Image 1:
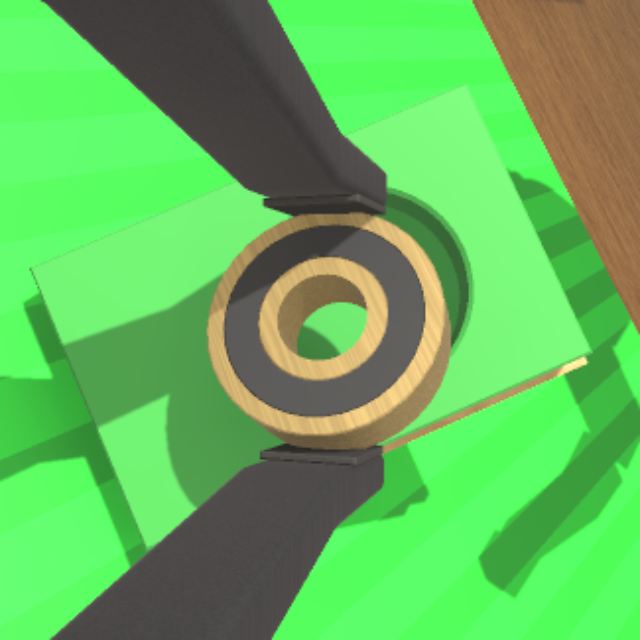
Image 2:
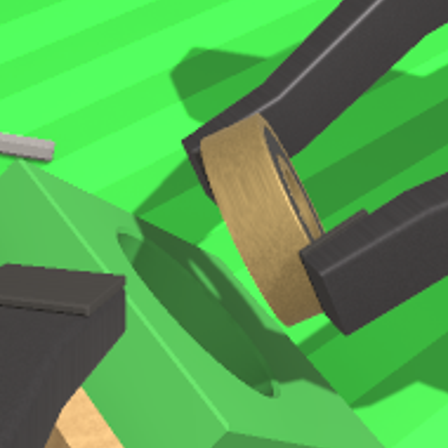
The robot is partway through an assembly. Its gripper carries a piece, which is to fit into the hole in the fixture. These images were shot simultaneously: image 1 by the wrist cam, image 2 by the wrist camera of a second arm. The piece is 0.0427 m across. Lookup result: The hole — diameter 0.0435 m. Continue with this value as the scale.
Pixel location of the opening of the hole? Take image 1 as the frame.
[366, 289]
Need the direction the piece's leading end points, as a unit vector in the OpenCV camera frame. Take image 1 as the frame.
[0.22, 0.36, 0.91]
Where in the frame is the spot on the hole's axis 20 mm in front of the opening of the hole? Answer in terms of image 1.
[371, 275]
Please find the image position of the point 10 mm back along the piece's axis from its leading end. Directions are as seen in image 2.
[289, 210]
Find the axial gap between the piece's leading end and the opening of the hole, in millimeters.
16.8 mm
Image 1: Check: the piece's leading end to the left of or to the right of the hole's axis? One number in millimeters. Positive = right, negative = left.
-6.2
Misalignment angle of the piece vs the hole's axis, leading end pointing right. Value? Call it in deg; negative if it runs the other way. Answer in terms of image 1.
13
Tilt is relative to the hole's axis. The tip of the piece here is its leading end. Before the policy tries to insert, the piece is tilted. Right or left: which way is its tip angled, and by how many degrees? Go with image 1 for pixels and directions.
Right, 13 degrees
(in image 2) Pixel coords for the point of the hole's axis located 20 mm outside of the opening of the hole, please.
[266, 238]
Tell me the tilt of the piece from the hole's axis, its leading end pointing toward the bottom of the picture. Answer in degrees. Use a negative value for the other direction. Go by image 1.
16
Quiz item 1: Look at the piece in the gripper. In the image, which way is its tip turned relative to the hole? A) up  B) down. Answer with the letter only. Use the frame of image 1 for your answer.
B
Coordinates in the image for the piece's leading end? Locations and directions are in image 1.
[338, 341]
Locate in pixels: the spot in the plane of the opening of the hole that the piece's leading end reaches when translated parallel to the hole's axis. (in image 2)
[191, 285]
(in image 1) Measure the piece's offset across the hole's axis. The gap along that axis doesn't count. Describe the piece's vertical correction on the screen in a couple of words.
Move it up
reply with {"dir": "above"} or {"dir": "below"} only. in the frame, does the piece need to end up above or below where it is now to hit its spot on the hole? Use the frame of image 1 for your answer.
{"dir": "above"}
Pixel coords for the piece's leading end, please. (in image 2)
[246, 229]
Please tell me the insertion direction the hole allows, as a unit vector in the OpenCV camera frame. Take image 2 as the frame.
[-0.68, 0.73, 0.07]
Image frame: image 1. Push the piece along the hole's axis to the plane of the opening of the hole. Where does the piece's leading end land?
[337, 347]
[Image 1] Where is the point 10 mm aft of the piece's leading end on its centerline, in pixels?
[325, 322]
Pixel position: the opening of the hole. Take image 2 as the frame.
[197, 308]
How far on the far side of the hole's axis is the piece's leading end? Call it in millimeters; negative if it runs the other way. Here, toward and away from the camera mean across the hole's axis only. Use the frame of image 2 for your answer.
13.0
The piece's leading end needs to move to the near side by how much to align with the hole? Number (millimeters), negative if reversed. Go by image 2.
13.0
